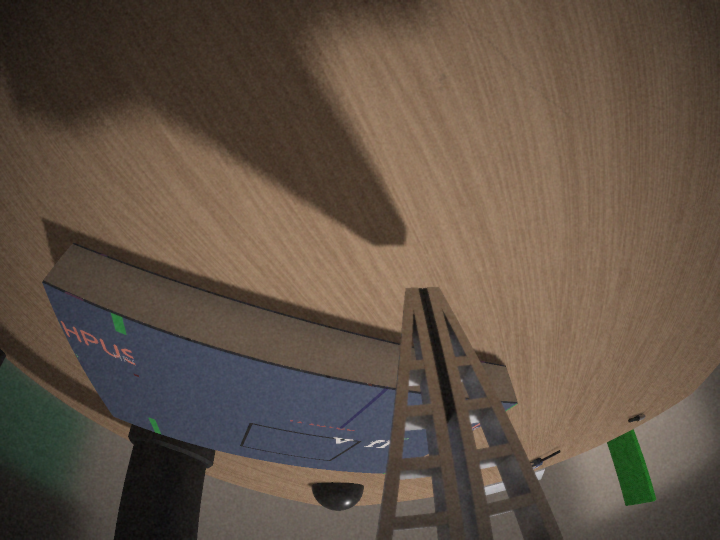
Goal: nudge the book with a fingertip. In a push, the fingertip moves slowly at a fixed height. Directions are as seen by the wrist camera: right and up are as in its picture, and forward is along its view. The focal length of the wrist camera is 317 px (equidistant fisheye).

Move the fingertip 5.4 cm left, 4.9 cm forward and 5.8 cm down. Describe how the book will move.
It slides along with almost no turn.

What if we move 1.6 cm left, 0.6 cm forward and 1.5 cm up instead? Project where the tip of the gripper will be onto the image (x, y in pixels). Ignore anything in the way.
(364, 243)

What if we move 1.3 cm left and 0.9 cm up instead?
(377, 265)

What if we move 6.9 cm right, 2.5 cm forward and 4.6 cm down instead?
(553, 389)

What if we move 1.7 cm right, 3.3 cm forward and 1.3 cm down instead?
(447, 320)
